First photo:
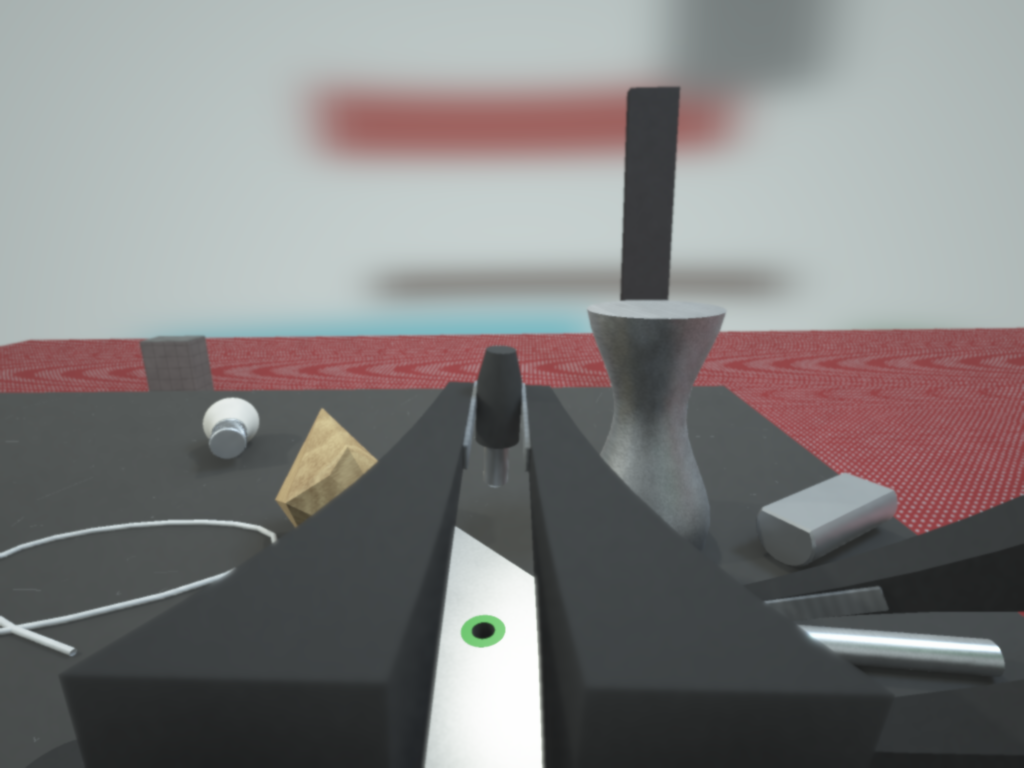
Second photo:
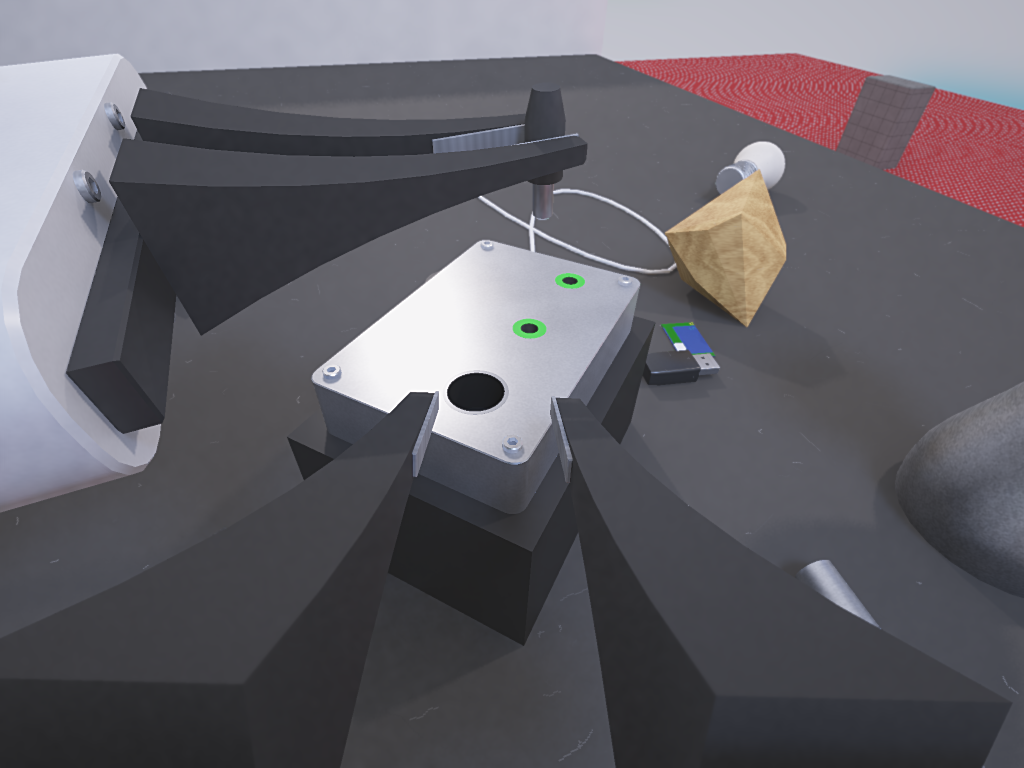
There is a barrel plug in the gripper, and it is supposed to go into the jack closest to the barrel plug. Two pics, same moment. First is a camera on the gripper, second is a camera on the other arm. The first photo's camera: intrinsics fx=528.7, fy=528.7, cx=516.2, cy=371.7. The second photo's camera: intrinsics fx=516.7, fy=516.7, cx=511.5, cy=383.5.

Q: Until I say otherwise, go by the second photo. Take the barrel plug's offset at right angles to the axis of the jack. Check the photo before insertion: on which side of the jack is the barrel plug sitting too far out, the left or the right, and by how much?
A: The right, 1.9 mm
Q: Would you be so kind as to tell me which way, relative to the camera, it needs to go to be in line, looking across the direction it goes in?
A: Away from the camera
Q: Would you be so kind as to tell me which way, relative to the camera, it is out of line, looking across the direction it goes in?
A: Toward the camera
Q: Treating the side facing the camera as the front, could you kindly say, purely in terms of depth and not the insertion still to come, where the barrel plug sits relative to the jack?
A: In front of it
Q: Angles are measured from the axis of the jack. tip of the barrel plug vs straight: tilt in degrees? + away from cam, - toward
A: +5°
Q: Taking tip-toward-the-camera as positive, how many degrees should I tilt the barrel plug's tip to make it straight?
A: 5 degrees
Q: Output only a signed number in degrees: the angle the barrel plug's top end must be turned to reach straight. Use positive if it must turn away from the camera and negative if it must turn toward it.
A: 5
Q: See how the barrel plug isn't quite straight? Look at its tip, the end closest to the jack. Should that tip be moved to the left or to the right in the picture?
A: Left
